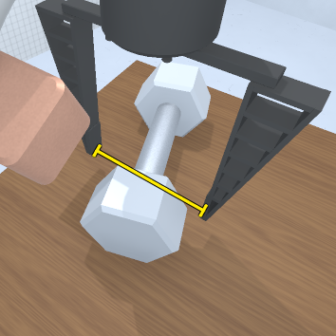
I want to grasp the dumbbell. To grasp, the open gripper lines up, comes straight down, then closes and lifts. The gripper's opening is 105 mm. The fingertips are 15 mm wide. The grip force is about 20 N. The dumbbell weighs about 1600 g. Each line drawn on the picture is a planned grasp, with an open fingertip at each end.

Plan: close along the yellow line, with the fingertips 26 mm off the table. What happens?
It swings in the fingers, since they grip too far from its center of mass.
